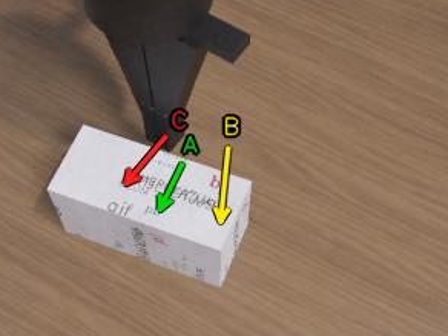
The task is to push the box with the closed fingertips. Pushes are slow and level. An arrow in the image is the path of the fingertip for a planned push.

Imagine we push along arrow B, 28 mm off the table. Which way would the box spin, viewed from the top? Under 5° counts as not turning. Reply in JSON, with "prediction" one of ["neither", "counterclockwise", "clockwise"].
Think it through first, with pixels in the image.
The push goes from (228, 148) to (220, 221).
In the image, it goes mostly down.
The center of mass is at (153, 207). Projected to the push's height, it's at (152, 203).
The push's line passes right of the center of mass.
Pushing down, right of the center of mass, turns it clockwise.
Answer: {"prediction": "clockwise"}
